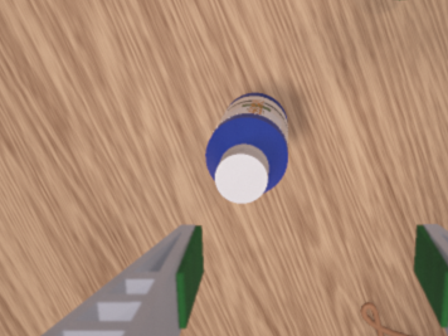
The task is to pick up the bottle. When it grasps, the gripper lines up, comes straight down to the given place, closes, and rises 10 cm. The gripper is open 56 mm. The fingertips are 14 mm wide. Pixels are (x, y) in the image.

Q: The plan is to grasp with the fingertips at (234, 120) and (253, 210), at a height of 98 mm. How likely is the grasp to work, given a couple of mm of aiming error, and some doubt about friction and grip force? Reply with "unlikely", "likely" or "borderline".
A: likely
